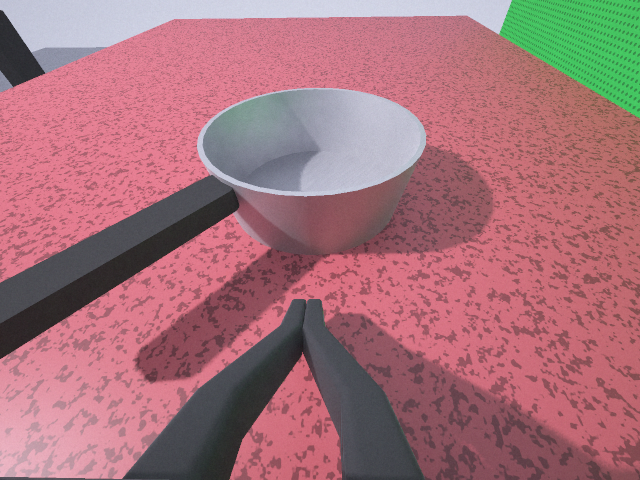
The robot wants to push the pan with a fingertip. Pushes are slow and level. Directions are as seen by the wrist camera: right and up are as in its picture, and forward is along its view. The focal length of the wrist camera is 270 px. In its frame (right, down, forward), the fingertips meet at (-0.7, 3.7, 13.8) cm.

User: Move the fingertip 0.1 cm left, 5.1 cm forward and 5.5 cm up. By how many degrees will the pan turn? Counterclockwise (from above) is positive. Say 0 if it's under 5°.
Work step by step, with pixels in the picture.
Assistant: The push goes from (306, 313) to (308, 214).
In the picture, it goes mostly up.
The center of mass is at (307, 176). Projected to the push's height, it's at (307, 183).
The push's line passes through the center of mass.
Pushing up, through the center of mass, slides it with almost no turn.
Answer: 0
